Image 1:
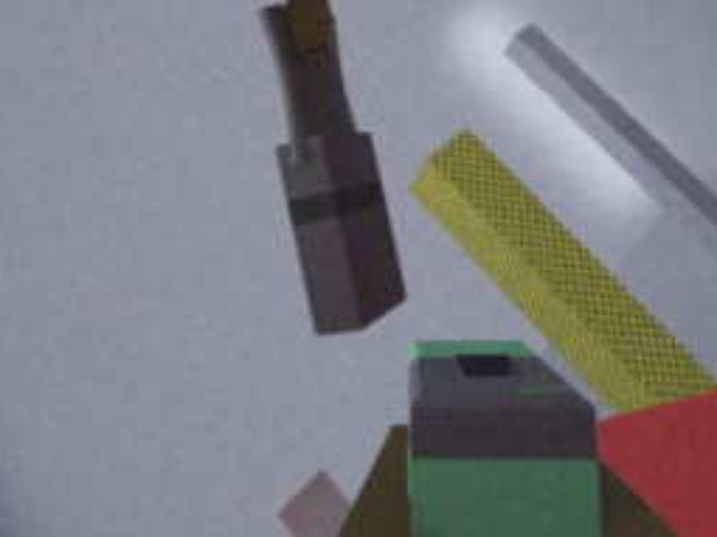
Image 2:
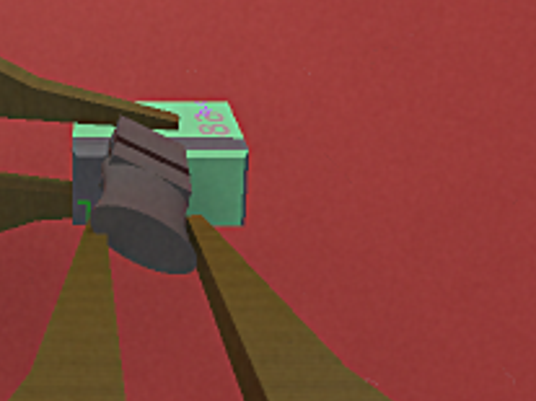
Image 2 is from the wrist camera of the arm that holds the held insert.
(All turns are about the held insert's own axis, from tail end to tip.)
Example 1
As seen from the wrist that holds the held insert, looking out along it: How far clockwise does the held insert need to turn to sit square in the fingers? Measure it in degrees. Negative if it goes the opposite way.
-25

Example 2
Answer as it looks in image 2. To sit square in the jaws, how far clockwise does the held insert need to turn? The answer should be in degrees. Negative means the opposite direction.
-25

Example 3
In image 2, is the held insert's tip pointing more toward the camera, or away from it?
away
